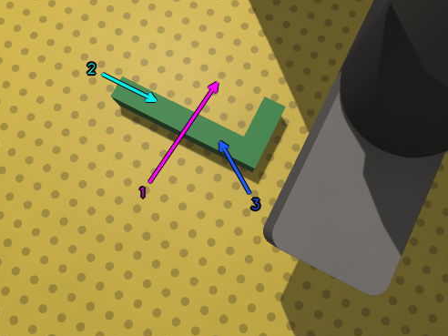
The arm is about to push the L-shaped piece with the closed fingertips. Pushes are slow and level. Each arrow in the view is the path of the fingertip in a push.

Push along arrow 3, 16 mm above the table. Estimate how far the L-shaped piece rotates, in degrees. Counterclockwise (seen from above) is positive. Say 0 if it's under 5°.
10
